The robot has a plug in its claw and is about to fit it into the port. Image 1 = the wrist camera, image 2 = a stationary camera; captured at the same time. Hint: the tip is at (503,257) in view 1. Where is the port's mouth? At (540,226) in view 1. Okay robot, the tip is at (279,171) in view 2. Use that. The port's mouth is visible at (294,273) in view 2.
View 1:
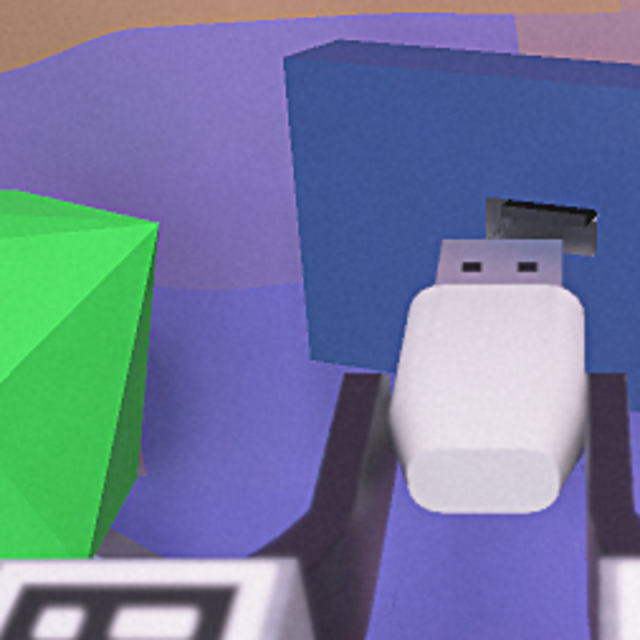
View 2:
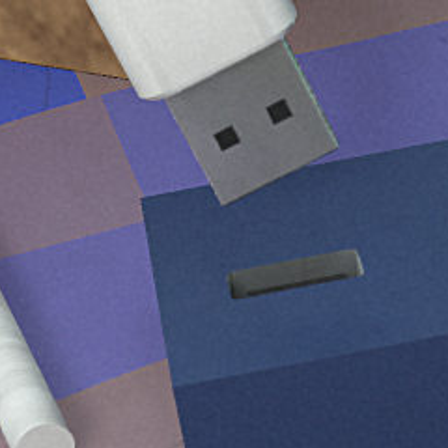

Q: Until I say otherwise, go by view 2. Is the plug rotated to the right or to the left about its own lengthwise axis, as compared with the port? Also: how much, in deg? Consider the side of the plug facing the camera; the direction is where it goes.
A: 0°

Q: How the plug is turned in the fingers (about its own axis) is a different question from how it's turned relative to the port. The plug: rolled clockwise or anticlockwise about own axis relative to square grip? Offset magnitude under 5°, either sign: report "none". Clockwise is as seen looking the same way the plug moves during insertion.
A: none

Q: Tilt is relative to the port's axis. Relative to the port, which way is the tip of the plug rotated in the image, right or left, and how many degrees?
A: Right, 18 degrees

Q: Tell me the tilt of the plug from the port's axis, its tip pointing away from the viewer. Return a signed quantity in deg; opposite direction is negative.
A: -11

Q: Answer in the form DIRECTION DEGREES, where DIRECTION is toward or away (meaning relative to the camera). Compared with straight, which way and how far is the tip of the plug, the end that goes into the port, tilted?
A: toward 11
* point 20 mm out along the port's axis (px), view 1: (471,287)
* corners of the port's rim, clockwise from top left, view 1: (485,196), (597,209), (596,257), (485,243)
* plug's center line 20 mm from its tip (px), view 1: (492,373)
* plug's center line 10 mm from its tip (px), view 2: (230,77)
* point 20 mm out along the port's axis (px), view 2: (263,84)
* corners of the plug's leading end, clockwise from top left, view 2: (220,193), (336,135), (340,149), (223,208)
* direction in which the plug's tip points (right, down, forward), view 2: [0.45, 0.80, 0.40]
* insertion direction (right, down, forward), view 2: [0.14, 0.80, 0.58]
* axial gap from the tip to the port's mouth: 11.0 mm
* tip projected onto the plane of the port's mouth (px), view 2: (296,273)
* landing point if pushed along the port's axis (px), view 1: (538,226)

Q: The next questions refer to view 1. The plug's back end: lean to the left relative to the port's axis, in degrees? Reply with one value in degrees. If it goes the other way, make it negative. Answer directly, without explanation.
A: -17

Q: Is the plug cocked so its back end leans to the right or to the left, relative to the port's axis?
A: right
